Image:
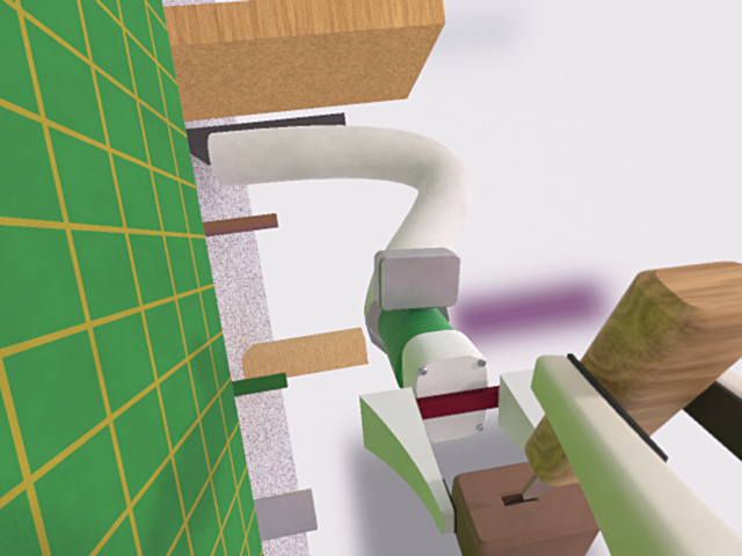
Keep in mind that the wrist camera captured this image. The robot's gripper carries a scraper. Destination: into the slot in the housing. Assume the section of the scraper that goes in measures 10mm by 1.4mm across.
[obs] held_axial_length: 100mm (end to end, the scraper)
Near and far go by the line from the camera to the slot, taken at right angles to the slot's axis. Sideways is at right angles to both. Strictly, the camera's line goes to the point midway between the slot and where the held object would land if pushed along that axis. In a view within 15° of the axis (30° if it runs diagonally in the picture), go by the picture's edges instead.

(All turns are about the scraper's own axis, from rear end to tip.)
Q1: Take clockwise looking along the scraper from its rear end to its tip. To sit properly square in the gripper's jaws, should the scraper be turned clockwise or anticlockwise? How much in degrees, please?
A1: 9° clockwise
